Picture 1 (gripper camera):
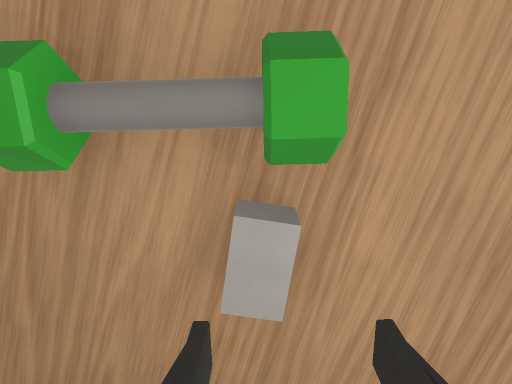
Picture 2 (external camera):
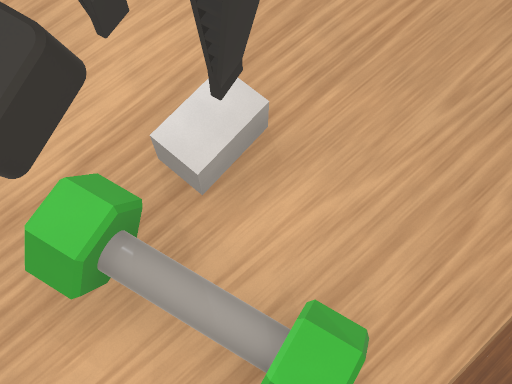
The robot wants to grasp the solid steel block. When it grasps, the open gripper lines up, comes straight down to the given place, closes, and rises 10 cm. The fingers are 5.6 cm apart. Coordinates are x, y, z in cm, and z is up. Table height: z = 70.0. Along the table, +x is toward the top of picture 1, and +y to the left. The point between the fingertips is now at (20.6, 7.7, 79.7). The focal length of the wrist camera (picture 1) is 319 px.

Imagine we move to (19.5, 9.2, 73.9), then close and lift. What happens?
The fingers miss it, and close on air.

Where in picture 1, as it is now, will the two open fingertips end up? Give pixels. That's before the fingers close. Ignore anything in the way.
(199, 282) and (305, 281)

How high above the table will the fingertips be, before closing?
3.9 cm
